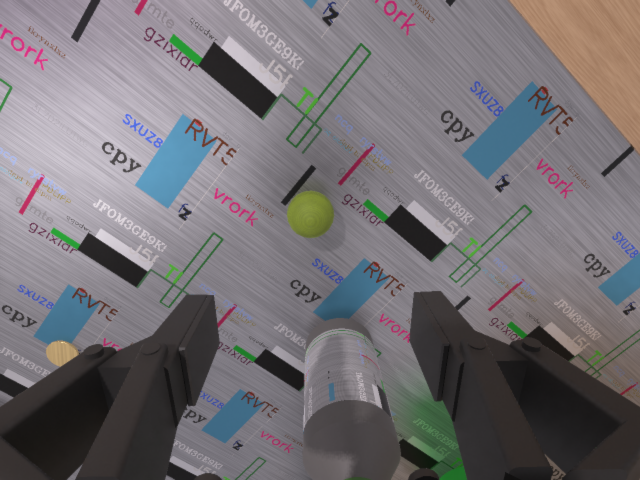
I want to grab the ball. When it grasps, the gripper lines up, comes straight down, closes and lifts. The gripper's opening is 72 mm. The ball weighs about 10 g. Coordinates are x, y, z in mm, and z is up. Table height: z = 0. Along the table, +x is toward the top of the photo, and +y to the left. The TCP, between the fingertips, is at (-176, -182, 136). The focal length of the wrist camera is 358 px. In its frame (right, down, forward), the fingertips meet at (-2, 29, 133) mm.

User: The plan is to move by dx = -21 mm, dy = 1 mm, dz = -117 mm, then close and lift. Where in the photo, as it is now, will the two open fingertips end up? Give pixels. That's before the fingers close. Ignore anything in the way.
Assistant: (260, 251) and (363, 250)

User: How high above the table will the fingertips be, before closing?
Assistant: 19 mm

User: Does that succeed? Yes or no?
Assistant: No

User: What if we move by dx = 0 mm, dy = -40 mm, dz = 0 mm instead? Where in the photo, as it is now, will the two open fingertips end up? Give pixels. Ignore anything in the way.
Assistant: (326, 318) and (518, 315)

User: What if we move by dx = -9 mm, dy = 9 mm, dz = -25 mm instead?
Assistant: (212, 305) and (373, 302)

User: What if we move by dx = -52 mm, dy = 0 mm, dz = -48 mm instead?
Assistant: (248, 351) and (380, 349)

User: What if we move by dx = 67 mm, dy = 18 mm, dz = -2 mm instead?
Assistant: (141, 131) and (372, 130)
